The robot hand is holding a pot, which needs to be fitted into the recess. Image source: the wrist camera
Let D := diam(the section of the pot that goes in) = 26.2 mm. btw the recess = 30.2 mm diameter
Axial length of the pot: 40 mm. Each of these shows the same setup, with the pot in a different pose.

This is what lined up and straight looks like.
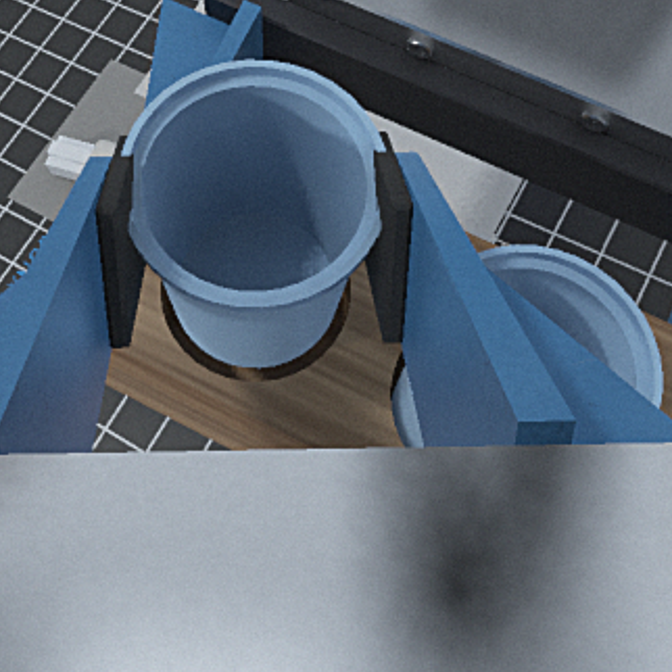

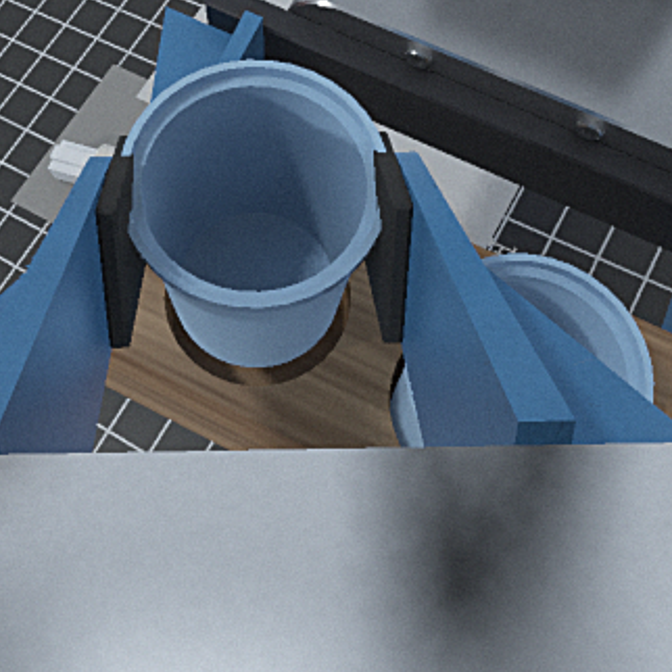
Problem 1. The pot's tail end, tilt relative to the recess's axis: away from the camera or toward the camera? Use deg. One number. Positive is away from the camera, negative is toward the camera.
0

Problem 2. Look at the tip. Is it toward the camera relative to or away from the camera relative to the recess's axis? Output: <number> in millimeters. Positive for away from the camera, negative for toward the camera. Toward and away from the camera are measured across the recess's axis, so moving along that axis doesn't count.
0.0
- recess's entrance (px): x=257, y=294
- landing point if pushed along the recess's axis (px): x=256, y=294
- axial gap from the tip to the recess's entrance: 4.1 mm

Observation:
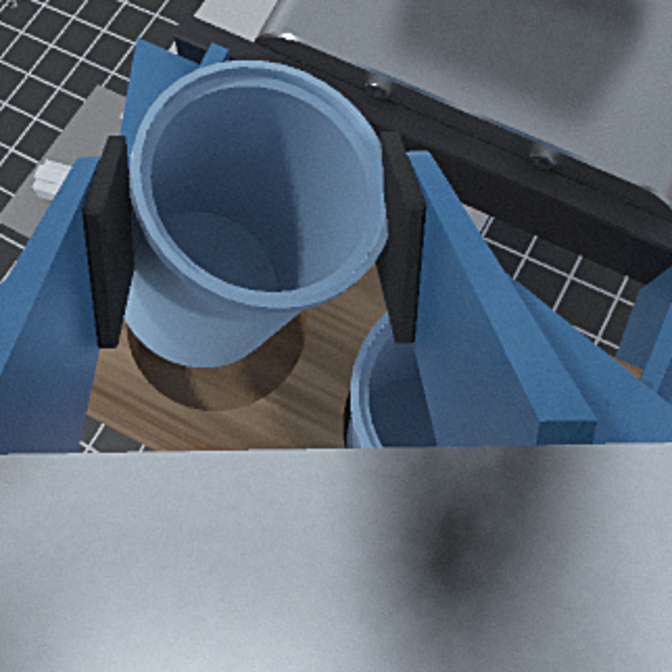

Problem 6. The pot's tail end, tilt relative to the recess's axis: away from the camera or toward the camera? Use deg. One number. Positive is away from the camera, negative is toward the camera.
-3

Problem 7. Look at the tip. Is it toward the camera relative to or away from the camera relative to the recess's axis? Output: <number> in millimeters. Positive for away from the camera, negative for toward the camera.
2.7
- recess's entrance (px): x=217, y=321
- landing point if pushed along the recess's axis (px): x=204, y=307
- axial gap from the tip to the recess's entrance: 11.4 mm

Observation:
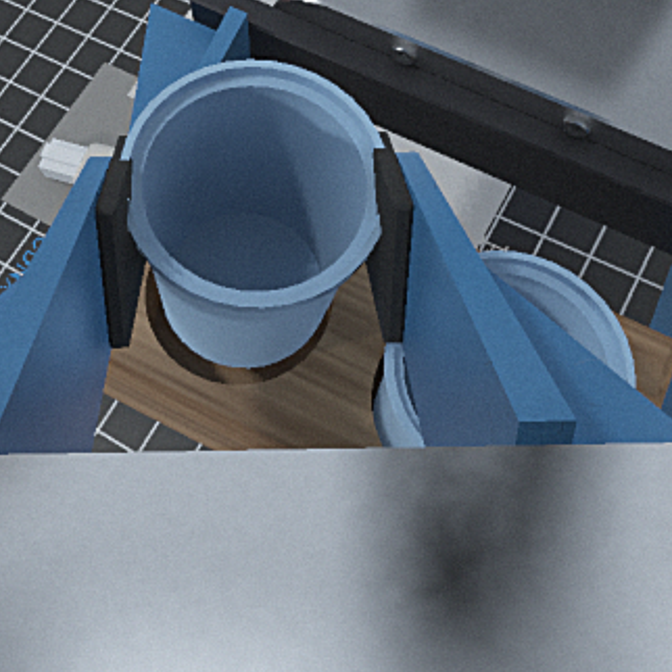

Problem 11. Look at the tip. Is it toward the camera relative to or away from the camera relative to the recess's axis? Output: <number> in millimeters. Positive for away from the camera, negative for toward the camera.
0.0
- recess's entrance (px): x=239, y=292
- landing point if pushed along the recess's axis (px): x=245, y=291
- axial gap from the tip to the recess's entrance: 2.6 mm

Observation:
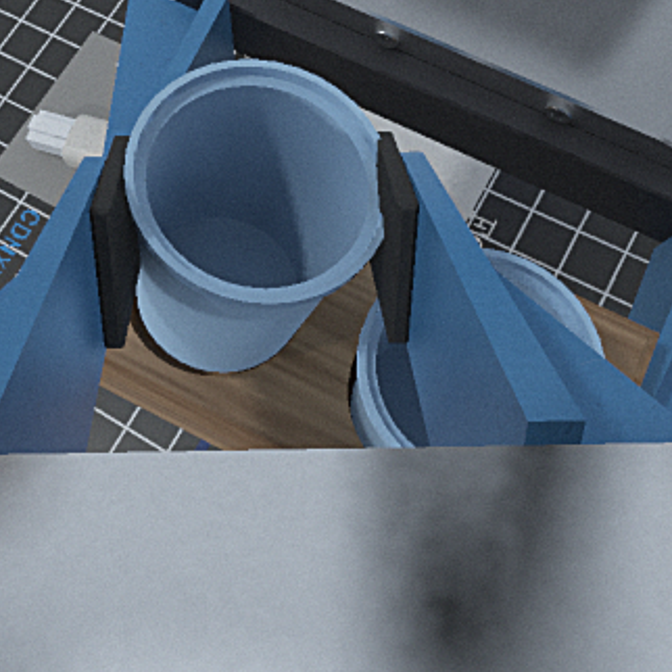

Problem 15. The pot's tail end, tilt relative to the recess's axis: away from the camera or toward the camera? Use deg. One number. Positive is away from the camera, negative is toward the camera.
3

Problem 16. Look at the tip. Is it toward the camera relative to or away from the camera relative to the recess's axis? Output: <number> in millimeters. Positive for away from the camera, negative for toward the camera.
-2.1
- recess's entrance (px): x=216, y=282
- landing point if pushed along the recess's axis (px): x=221, y=294
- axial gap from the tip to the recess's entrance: 2.5 mm

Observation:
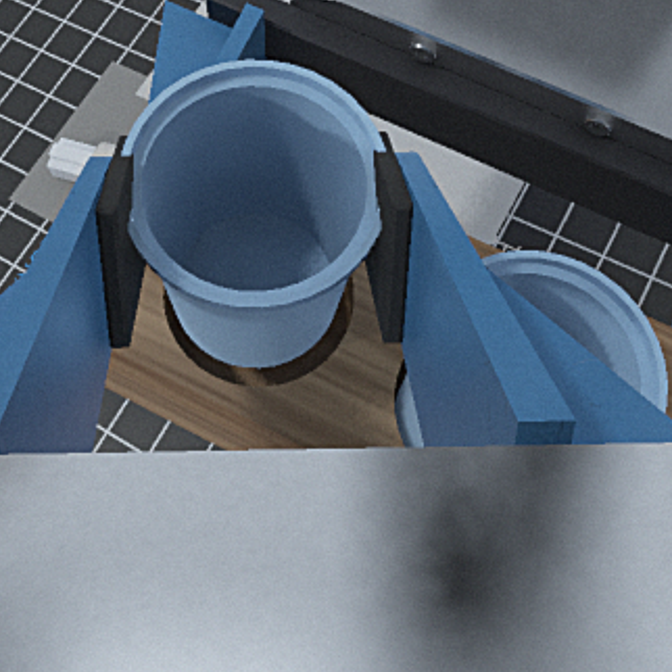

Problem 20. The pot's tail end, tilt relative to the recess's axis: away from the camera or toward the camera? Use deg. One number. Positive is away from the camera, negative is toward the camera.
0

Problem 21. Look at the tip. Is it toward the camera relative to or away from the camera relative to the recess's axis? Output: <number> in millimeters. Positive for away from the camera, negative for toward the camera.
0.8
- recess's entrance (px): x=258, y=292
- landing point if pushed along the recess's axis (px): x=255, y=287
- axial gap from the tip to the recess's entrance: 0.7 mm

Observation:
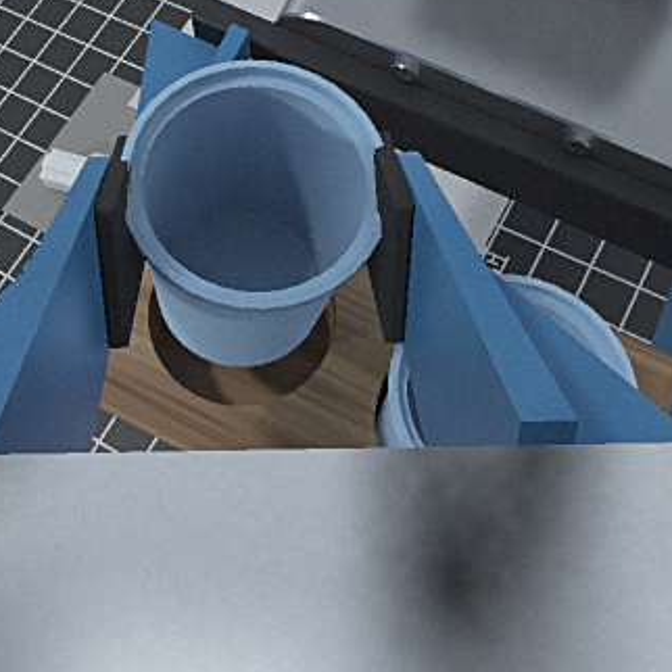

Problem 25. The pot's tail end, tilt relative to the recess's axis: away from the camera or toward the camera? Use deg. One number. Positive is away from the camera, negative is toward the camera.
-1

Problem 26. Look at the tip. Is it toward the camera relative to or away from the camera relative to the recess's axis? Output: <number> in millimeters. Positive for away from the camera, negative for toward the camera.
3.3
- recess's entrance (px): x=241, y=312
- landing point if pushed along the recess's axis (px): x=241, y=292
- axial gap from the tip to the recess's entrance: 3.9 mm

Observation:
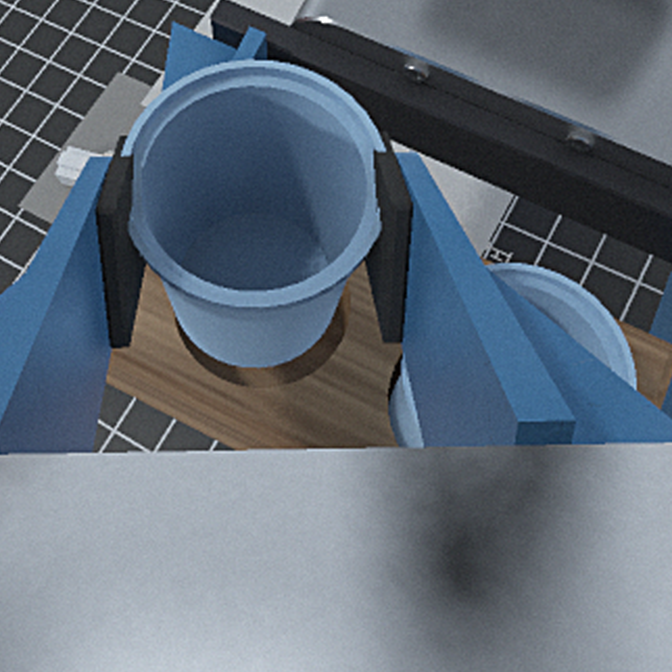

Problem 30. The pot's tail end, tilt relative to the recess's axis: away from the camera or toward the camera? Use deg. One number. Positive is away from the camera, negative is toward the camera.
0

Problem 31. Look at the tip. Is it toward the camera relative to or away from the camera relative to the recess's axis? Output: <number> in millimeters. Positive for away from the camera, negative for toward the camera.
-1.3
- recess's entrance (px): x=261, y=300
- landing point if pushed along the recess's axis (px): x=255, y=307
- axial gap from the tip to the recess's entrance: 11.2 mm
